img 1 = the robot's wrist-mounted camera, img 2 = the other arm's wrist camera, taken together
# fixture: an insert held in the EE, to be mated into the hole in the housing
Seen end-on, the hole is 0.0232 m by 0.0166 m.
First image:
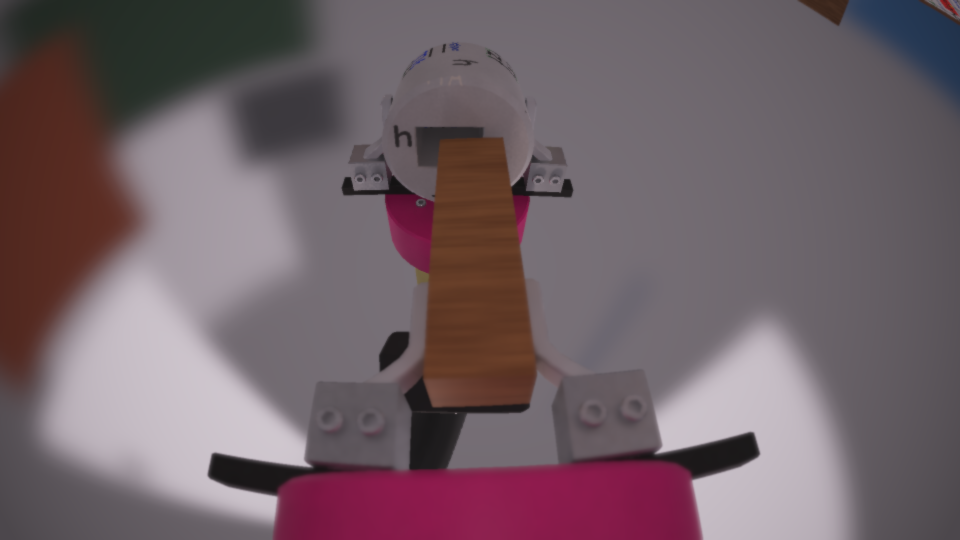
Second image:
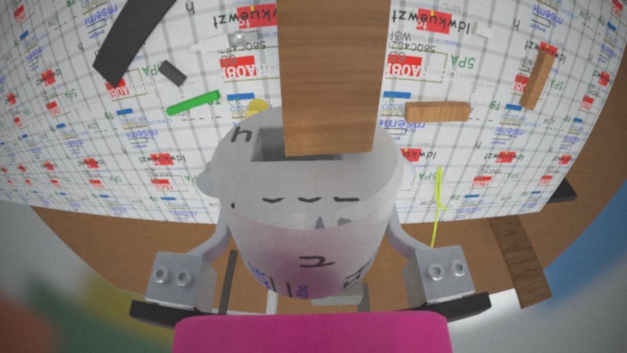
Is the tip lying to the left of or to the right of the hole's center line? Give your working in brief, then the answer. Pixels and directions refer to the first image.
Tip at (472, 156), hole at (449, 148)
Gap along the axis ≈ 2.3 mm
Pushed straight in, it lands at (472, 152)
Its miss has a component of 22.5 px to the right
Scale that way ≈ 2.83 px/mm
Offset = 22.5 / 2.83 = 8.0 mm
Answer: Right
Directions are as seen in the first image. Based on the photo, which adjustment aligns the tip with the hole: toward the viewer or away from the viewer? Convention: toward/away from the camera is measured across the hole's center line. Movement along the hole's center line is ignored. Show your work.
The first image: tip at (472, 156), hole at (449, 148)
The second image: tip at (325, 137), hole at (296, 141)
Let g be the gap along the axis, d the offset away from the first image's camera, and s the offset to the right in the first image
s ≈ 7.9 mm
In the first image it looks 2.5 mm out along the axis: 0.52 g + 0.85 d - 0.05 s = 2.5
In the second image it looks 0.7 mm out along the axis: 0.83 g - 0.56 d - 0.02 s = 0.7
Solving: g = 2.4 mm, d = 2.0 mm
Answer: Toward
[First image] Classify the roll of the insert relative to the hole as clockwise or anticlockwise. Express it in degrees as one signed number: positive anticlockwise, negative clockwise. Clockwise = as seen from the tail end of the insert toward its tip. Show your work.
Across its tip, its midline runs from (441, 157) to (502, 155)
Matched to the hole, that would run from (441, 155) to (502, 156)
So it's rolled about 4° anticlockwise
Answer: 4
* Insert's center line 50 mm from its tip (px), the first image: (475, 261)
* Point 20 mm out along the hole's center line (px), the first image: (447, 181)
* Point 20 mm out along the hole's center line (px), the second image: (293, 72)
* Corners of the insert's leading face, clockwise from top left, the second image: (285, 125), (357, 122), (371, 151), (285, 156)
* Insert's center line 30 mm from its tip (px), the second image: (328, 22)
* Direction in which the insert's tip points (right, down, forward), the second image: [0.00, 0.74, 0.67]
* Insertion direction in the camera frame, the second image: [0.00, 0.74, 0.67]
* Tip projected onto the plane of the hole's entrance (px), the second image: (325, 144)
